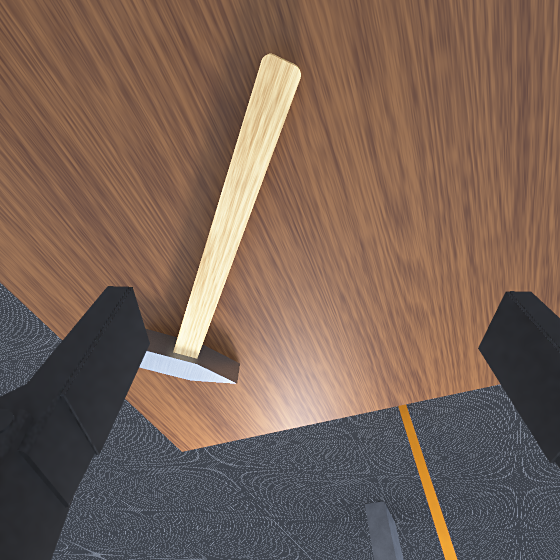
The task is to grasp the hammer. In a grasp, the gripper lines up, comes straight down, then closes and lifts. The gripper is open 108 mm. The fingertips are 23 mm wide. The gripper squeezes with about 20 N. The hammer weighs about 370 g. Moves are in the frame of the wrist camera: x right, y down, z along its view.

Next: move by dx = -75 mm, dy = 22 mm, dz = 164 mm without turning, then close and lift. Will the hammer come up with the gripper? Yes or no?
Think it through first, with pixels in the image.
Open fingertips: (132, 322) and (267, 324)
Their height above the table: 21 mm
Way in: clear.
Between the pads: nothing. They close 4 mm short of it.
Answer: No

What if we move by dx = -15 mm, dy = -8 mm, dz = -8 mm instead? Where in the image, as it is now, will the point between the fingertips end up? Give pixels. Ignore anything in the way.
(267, 296)

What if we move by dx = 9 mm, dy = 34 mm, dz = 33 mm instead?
(328, 391)
